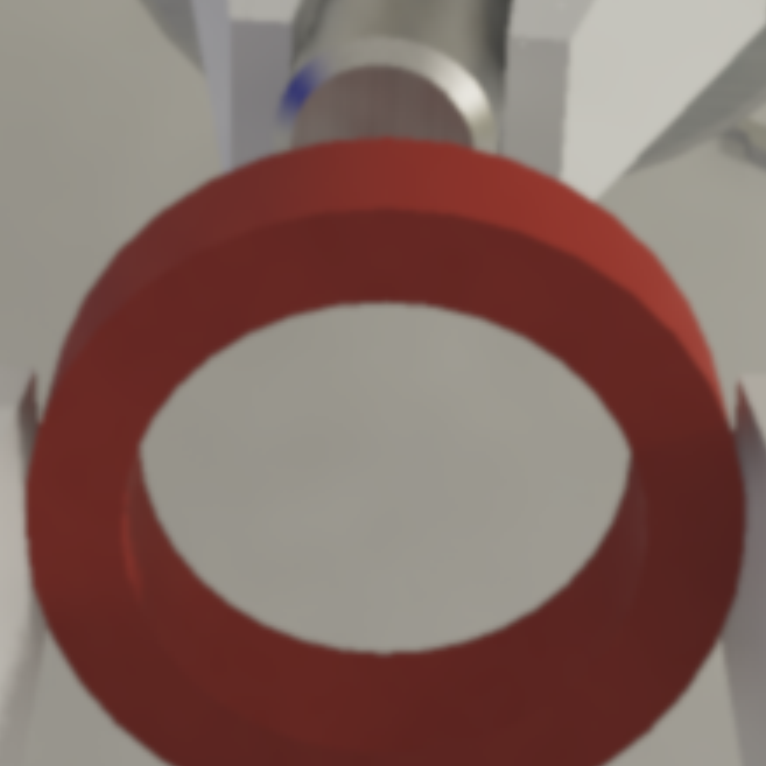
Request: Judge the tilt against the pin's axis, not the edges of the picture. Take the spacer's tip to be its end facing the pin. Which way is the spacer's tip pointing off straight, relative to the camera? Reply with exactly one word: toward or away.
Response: away
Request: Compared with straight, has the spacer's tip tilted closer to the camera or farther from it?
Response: Farther from the camera.
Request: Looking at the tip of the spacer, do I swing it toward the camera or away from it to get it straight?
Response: Toward
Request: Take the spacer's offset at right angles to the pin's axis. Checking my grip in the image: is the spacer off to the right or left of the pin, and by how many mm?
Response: Right, 4.0 mm
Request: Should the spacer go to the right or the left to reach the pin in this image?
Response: The left
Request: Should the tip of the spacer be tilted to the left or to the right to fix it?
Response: The tip should be tilted to the right.
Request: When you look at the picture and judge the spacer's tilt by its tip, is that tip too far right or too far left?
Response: The tip is too far left.
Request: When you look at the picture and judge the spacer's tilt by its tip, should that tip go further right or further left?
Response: The tip should go further right.
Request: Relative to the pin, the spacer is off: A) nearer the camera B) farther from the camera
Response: B
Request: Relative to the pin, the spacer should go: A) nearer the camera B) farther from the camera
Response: A
